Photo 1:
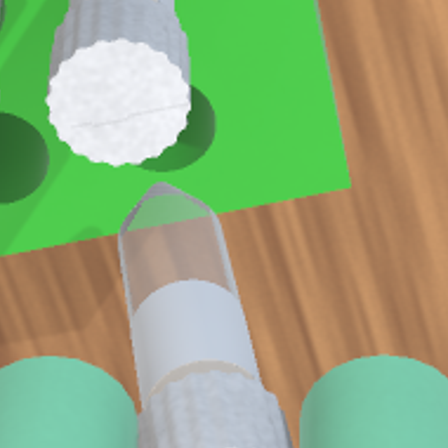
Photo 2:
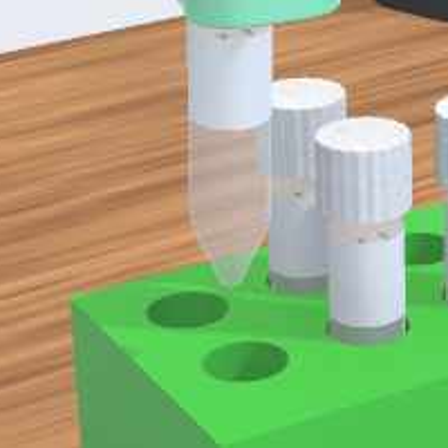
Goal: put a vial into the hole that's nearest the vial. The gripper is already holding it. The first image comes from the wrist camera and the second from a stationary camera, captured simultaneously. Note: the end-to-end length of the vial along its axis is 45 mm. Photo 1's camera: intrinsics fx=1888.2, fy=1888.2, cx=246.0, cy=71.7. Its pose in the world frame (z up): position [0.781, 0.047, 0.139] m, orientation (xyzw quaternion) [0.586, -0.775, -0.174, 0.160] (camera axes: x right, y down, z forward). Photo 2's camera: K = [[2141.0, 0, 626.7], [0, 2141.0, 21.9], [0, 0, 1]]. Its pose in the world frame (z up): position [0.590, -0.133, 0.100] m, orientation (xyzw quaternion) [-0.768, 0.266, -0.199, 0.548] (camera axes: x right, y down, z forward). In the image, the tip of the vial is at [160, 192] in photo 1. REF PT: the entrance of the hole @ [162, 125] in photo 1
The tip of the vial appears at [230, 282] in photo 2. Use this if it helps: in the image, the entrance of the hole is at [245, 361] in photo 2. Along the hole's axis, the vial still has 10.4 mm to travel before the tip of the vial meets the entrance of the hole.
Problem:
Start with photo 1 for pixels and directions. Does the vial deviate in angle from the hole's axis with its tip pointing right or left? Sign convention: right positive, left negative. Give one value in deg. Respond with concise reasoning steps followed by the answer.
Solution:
Tip at [160, 192]
30 mm back along its center line: [200, 387]
If it were straight, that would be at [162, 394]
The difference has a component of 37.9 px right
At about 13.09 px/mm, that's 37.9 / 13.09 = 2.9 mm
Its rear end leans asin(2.9 / 30) = 6° that way, so its tip points left
Answer: -6

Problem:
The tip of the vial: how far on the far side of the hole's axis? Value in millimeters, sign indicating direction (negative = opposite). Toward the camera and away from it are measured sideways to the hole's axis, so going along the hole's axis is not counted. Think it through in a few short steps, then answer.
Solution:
Photo 1: tip at [160, 192], hole at [162, 125]
Photo 2: tip at [230, 282], hole at [245, 361]
Let g be the gap along the axis, d the offset away from photo 1's camera, and s the offset to the right in photo 1
s ≈ -0.2 mm
In photo 1 it looks 6.1 mm out along the axis: 0.48 g + 0.88 d = 6.1
In photo 2 it looks 9.2 mm out along the axis: 0.89 g - 0.1 d - 0.45 s = 9.2
Solving: g = 10.4 mm, d = 1.3 mm
Answer: 1.3
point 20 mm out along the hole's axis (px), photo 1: [163, 238]
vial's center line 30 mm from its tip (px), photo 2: [229, 47]
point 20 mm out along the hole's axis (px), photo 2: [238, 205]
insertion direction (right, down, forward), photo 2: [-0.01, 0.95, 0.32]
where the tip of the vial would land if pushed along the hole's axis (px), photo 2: [234, 362]
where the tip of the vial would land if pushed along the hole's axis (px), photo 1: [160, 136]
